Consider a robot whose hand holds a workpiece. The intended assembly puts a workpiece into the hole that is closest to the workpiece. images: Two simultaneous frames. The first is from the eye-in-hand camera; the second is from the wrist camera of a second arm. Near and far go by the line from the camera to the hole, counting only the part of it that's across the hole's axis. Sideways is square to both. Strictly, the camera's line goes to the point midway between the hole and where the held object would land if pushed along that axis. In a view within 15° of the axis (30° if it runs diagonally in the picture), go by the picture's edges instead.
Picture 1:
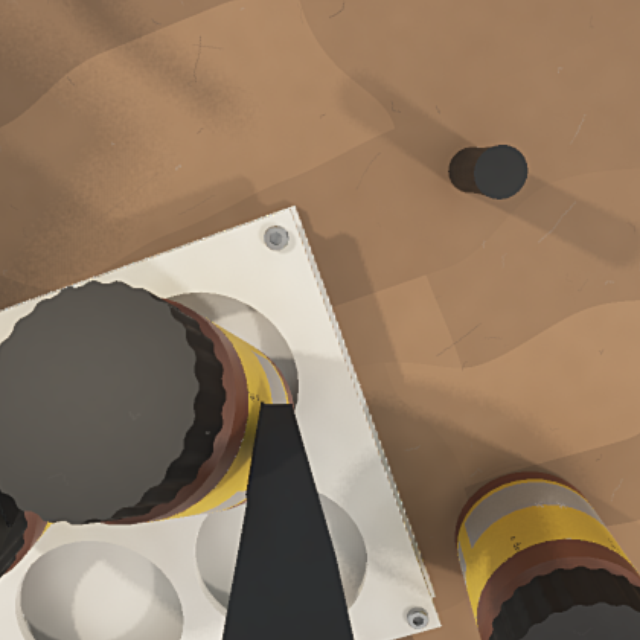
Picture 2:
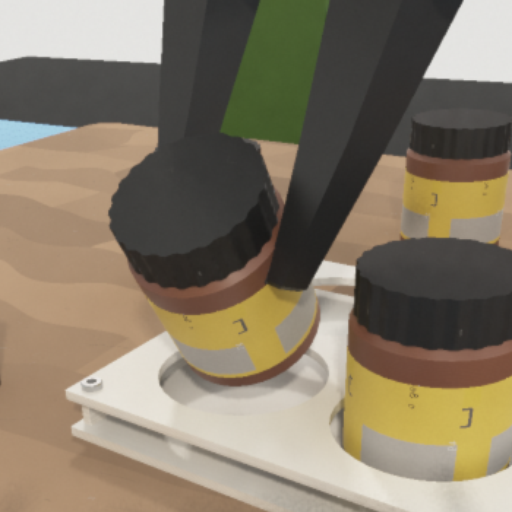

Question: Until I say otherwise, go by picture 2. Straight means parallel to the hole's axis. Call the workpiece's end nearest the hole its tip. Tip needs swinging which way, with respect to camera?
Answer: Toward the camera.
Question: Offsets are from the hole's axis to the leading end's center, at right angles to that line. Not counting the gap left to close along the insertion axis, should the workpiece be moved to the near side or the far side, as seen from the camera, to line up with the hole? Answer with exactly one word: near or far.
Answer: near
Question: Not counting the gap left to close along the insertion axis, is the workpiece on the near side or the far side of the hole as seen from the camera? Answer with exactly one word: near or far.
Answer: far
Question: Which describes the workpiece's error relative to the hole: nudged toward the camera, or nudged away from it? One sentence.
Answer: It's nudged away from the camera.
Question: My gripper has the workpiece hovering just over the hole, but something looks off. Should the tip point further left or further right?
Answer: Further left.
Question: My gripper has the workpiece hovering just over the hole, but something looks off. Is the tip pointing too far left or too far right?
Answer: Too far right.
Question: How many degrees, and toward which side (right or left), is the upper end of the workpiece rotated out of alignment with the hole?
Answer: 16° to the left
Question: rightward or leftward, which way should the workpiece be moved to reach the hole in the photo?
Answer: leftward
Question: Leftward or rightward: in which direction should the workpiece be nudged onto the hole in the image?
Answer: Leftward
